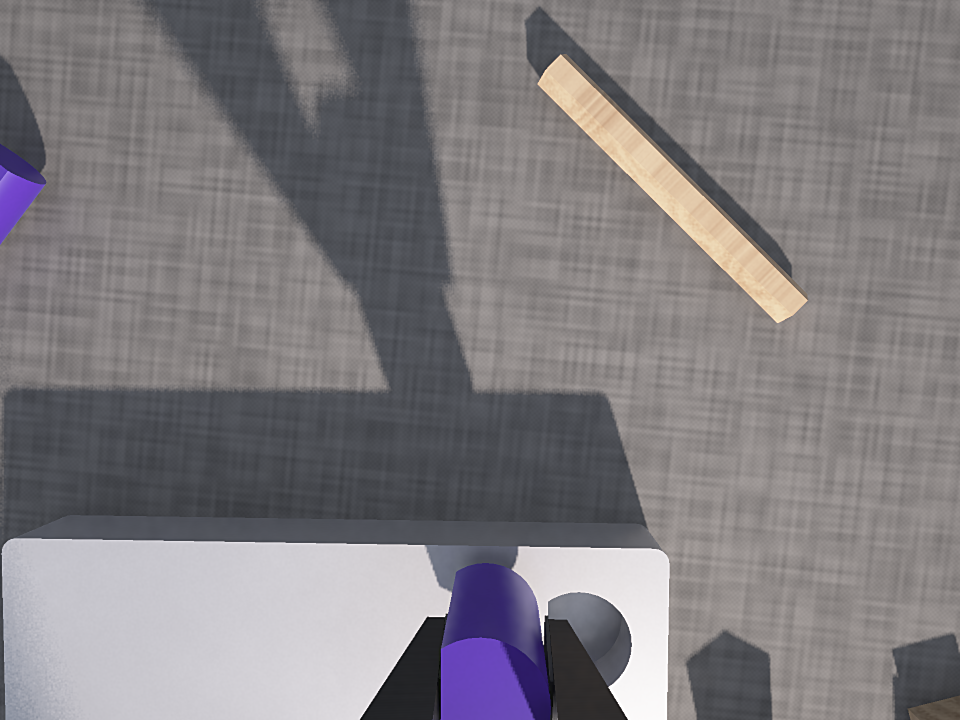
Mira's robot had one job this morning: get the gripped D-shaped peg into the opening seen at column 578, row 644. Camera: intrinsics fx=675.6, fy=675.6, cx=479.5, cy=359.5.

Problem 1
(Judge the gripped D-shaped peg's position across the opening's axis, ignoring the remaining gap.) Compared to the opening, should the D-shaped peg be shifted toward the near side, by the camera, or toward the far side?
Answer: Toward the far side, 11.4 mm.

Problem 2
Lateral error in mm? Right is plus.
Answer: -19.2 mm

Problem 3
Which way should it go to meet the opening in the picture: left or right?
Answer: Right
